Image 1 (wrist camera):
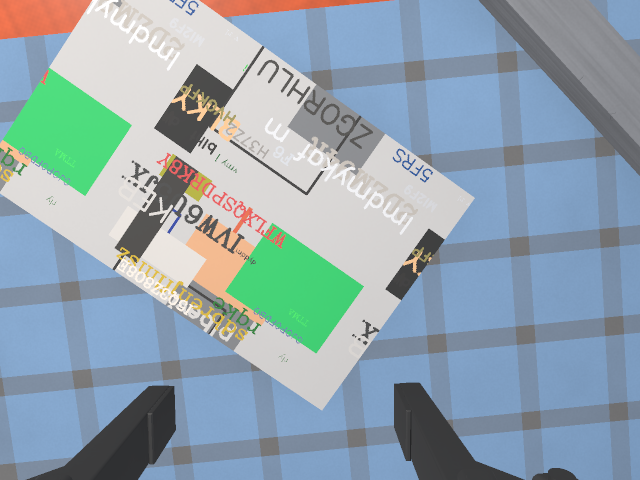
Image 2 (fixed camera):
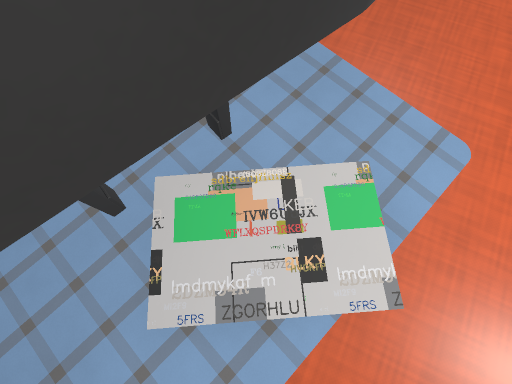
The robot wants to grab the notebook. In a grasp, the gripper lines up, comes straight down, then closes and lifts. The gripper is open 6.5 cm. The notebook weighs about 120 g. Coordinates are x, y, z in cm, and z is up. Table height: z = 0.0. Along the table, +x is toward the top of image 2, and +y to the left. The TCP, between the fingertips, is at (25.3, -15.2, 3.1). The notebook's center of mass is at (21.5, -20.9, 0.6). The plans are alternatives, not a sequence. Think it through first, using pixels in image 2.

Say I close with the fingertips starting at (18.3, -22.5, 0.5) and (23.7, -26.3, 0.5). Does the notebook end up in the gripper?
Open fingertips: (297, 293) and (352, 204)
Their height above the table: 0.5 cm
Way in: a finger hits the notebook at (346, 195).
Answer: No

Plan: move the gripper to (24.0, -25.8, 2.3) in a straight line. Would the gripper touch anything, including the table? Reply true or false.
Path of the gripper's tip: (169, 164) to (353, 188)
Height above the table: 3.1 cm to 2.3 cm
Nothing is in the way.
Answer: false
